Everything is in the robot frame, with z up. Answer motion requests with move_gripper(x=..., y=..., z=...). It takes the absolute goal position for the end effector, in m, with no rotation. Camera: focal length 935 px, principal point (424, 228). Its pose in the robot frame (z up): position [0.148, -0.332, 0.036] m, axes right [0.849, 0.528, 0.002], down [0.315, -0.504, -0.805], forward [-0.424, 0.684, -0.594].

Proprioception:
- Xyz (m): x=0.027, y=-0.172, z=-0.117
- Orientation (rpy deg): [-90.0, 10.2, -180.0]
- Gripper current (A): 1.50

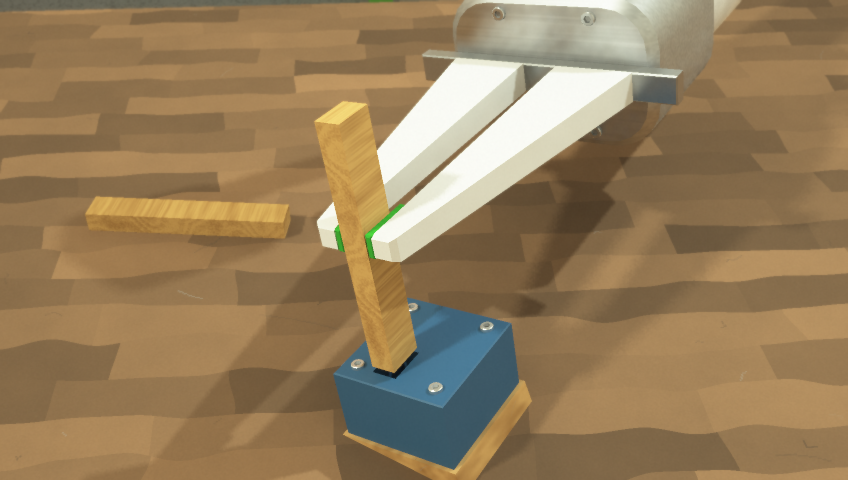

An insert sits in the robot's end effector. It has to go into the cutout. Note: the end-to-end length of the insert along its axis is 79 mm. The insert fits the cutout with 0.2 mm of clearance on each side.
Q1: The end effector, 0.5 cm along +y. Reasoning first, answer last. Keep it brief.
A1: Now at x=0.027, y=-0.172, z=-0.117
Move by x=0.000, y=0.005, z=0.000
x: 0.027 + 0.000 = 0.027
y: -0.172 + 0.005 = -0.167
z: -0.117 + 0.000 = -0.117
Answer: move_gripper(x=0.027, y=-0.167, z=-0.117)

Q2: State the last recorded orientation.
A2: [-90.0, 10.2, -180.0]

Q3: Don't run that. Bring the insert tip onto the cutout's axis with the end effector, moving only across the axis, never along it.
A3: move_gripper(x=0.027, y=-0.172, z=-0.117)
